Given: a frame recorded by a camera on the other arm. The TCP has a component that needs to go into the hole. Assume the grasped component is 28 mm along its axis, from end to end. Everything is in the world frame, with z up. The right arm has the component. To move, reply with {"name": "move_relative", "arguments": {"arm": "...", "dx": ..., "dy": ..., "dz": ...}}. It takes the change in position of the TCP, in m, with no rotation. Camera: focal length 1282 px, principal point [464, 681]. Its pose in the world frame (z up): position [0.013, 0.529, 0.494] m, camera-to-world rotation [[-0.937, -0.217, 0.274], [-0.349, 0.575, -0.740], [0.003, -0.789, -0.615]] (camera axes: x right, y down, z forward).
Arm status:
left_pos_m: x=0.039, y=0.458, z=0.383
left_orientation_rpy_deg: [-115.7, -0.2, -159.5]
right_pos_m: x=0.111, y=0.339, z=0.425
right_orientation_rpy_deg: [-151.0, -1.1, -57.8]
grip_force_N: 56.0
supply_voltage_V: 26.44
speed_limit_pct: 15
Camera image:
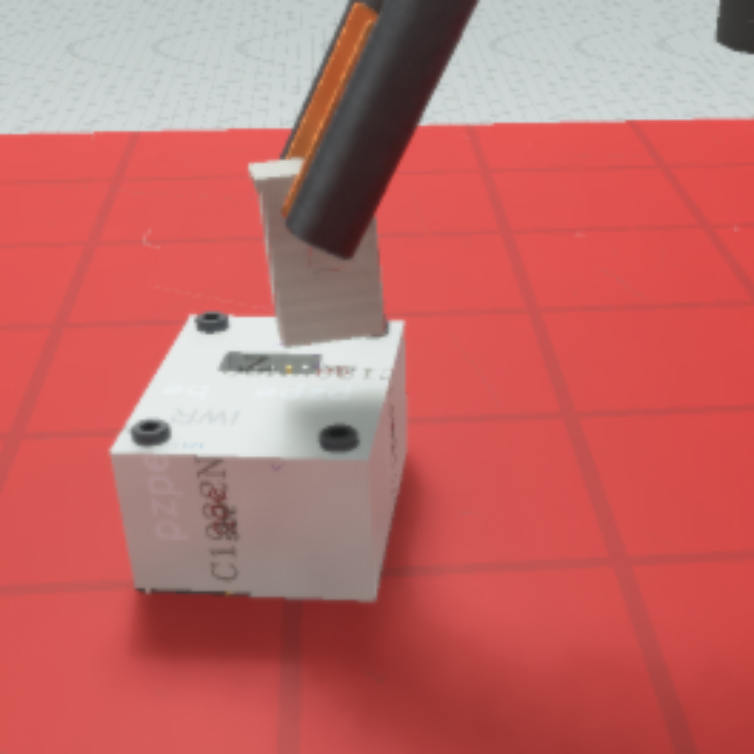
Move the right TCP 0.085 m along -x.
{"name": "move_relative", "arguments": {"arm": "right", "dx": -0.085, "dy": 0.000, "dz": 0.000}}
